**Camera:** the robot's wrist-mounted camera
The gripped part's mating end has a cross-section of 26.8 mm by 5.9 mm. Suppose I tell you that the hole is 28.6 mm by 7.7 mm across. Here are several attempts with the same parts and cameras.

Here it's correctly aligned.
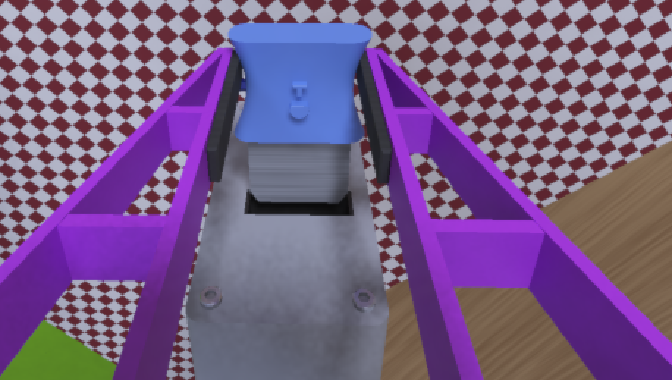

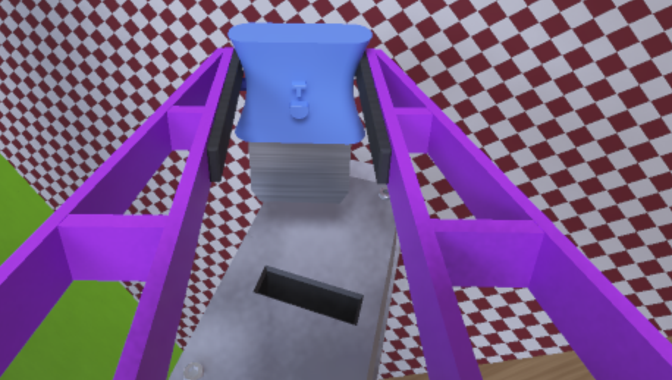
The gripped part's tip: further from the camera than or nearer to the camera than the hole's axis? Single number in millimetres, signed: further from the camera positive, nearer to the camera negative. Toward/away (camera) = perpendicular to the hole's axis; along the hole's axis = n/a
10
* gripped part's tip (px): (299, 196)
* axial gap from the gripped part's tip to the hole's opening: 27 mm

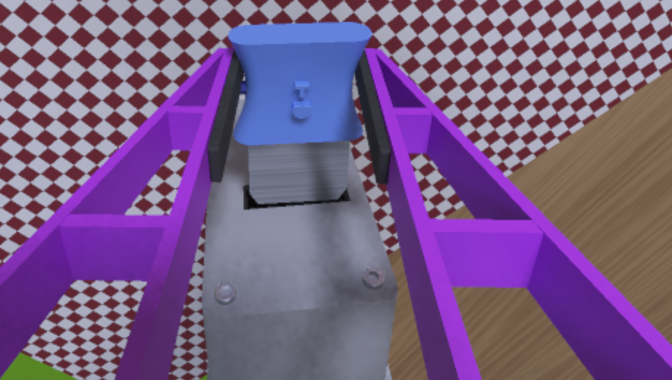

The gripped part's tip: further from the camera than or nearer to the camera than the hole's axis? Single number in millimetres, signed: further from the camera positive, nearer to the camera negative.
-3
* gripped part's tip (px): (297, 195)
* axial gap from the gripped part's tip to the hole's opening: 2 mm

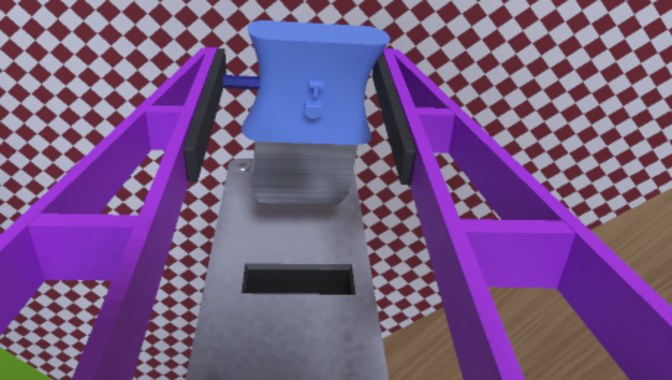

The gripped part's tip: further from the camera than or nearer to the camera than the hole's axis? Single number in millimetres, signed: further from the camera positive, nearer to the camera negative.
11
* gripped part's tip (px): (298, 197)
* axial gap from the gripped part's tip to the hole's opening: 18 mm

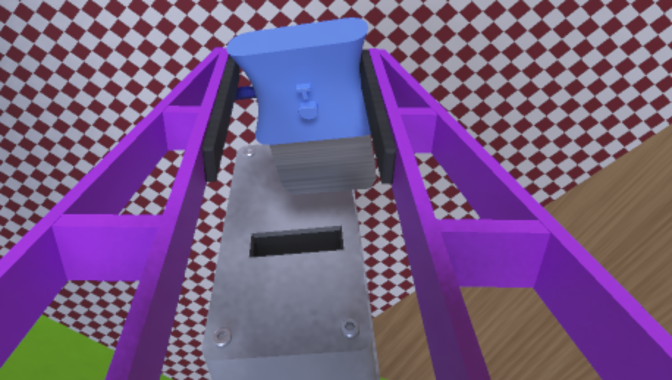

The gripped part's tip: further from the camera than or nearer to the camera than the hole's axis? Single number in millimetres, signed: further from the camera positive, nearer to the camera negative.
-7
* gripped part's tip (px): (331, 184)
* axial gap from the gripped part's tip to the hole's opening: 28 mm

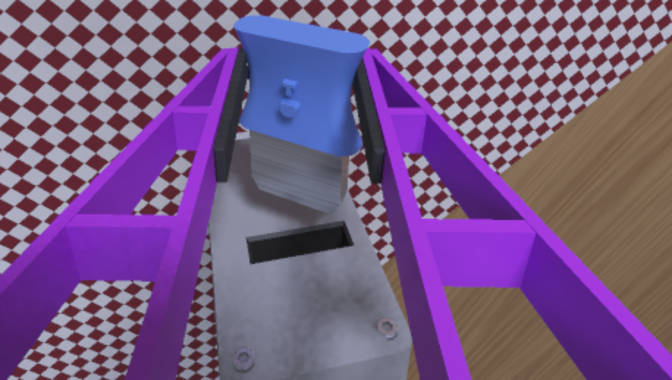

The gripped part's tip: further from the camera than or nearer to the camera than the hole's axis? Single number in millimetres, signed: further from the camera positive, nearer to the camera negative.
2
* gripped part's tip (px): (298, 196)
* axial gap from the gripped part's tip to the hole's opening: 16 mm

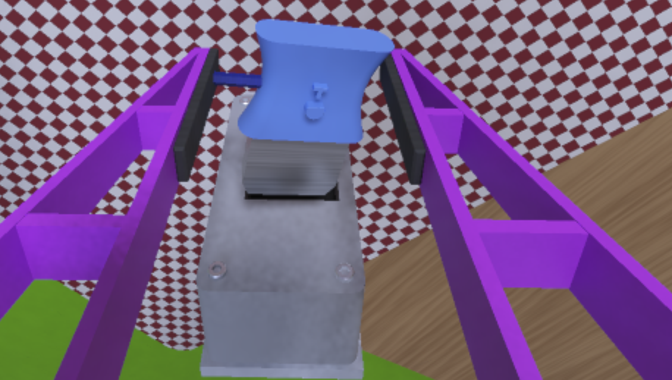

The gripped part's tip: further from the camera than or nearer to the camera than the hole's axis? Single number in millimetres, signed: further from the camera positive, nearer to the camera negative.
-14
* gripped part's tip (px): (285, 187)
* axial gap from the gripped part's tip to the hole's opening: 15 mm

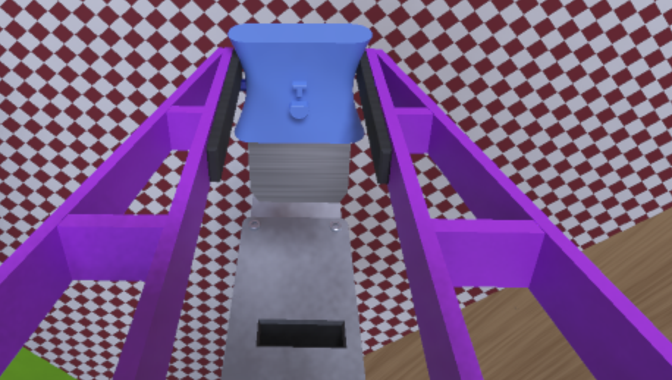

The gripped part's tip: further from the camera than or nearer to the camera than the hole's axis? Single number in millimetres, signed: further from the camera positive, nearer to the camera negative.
-2
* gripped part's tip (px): (298, 196)
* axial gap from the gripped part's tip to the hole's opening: 64 mm
